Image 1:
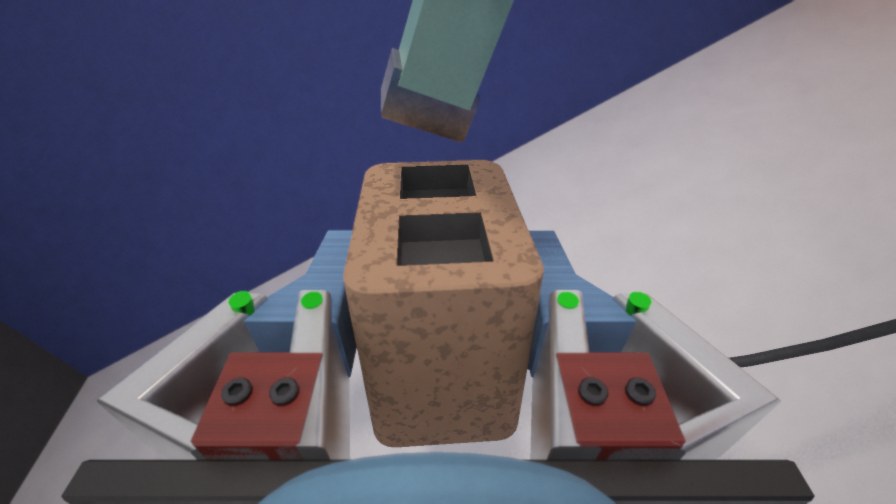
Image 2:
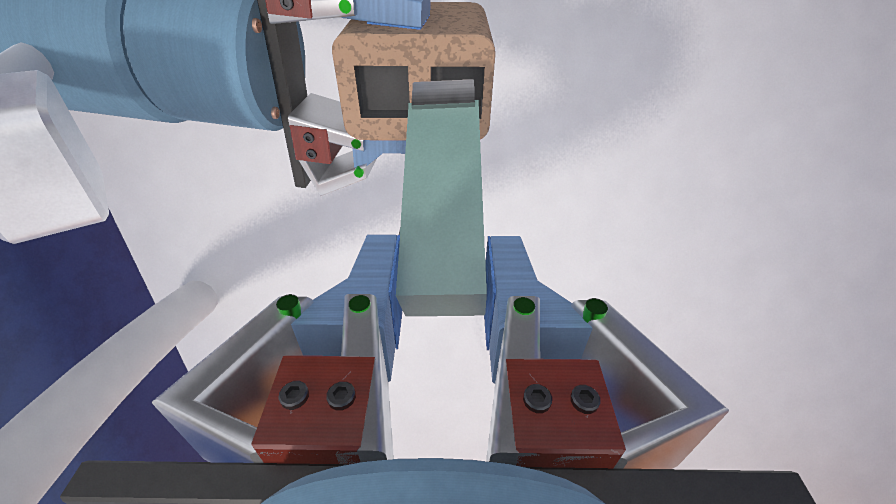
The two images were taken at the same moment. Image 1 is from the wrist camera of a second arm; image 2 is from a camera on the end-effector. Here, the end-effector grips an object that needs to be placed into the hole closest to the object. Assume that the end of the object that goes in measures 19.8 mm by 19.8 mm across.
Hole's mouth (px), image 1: (436, 180)
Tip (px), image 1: (419, 116)
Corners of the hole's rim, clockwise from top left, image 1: (401, 166), (468, 164), (476, 196), (399, 199)
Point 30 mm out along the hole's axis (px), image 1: (434, 66)
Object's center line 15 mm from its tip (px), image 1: (440, 54)
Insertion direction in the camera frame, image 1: [0.01, 0.81, 0.58]
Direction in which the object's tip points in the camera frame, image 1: [-0.35, 0.78, 0.52]
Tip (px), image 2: (445, 103)
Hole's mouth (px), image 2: (457, 93)
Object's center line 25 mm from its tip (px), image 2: (444, 159)
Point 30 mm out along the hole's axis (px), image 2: (457, 127)
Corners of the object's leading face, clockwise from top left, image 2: (414, 82), (472, 79), (472, 122), (421, 124)
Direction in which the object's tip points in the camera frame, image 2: [0.01, -0.88, 0.47]
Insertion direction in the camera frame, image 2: [0.01, -0.66, 0.75]
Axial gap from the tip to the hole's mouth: 19.5 mm
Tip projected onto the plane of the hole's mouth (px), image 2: (445, 83)
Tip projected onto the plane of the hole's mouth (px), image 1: (422, 188)

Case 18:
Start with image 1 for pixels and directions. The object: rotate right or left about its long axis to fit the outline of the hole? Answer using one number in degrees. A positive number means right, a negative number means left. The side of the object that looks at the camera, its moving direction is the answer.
-3.7

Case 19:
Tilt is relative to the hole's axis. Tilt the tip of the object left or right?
Right

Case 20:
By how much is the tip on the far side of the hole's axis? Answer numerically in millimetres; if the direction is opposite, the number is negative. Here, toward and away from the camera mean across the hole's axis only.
-4.4

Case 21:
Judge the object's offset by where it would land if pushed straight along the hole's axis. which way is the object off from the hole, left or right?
left

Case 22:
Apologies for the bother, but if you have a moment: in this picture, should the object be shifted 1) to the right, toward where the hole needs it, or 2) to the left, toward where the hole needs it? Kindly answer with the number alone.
1

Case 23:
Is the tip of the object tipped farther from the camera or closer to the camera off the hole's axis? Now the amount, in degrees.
0.8 degrees closer
